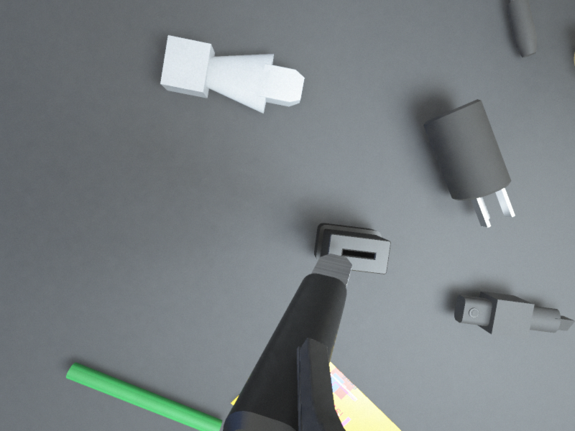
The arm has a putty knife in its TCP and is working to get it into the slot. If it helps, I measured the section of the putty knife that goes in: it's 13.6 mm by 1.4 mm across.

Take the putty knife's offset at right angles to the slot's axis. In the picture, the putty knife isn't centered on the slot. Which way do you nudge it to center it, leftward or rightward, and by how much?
Rightward, 10 mm
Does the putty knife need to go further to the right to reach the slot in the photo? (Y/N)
Y
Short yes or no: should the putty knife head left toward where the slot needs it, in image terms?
No
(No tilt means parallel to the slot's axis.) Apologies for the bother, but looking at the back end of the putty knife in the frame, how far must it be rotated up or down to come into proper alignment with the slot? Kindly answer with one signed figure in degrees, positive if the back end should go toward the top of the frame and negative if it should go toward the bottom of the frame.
+10.4°
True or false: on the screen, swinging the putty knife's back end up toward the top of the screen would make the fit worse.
False
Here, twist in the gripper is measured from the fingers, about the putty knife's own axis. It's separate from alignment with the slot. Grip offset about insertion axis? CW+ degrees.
-19.7°
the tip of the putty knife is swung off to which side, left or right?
right
